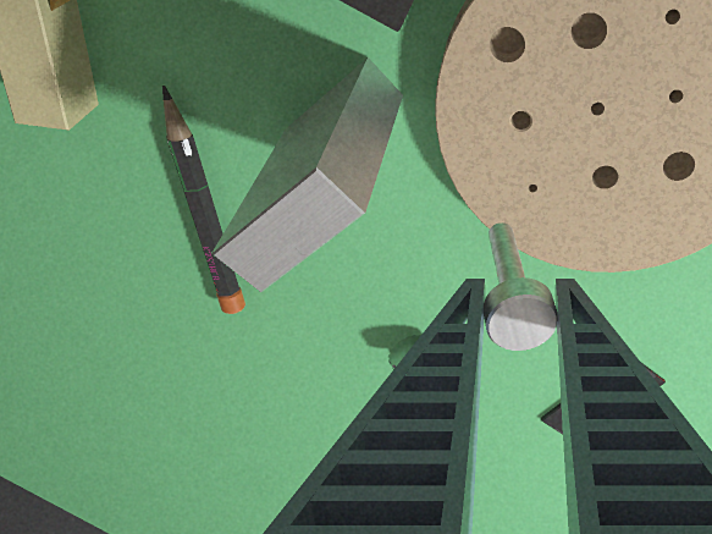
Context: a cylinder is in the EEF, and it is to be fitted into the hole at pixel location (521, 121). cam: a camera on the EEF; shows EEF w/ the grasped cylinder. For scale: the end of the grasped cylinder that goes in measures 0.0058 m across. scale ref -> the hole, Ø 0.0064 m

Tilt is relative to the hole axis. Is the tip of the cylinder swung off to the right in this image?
No.

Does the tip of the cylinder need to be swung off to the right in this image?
Yes.

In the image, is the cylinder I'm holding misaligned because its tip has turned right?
No

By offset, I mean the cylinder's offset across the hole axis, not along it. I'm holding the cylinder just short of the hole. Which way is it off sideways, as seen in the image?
Left.

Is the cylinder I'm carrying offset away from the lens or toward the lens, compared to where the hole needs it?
It's offset toward the lens.

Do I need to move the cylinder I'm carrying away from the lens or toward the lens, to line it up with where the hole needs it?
I need to move it away from the lens.

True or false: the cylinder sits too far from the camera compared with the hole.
False
